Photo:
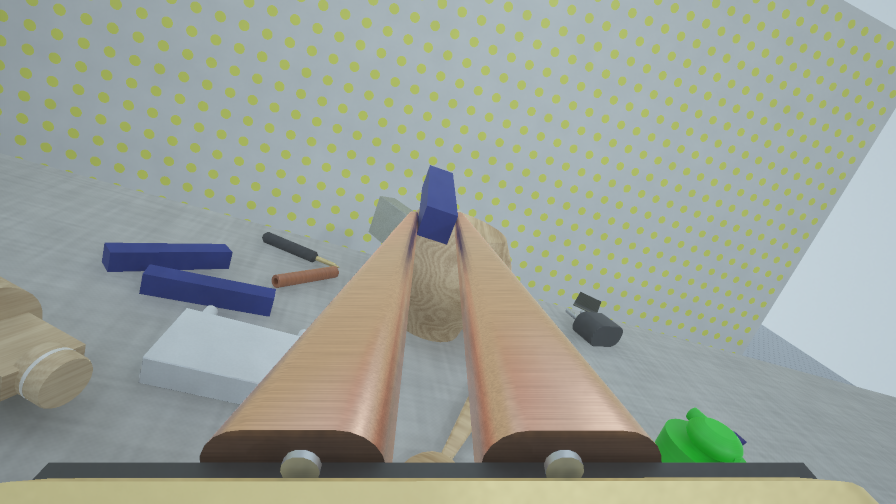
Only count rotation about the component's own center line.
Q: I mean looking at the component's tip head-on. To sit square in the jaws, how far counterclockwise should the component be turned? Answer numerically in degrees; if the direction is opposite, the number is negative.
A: -19
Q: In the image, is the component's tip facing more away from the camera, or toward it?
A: Away
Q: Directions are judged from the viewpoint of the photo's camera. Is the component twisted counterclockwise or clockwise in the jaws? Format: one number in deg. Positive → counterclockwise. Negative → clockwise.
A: -19
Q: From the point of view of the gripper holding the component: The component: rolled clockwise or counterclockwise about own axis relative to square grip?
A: Clockwise
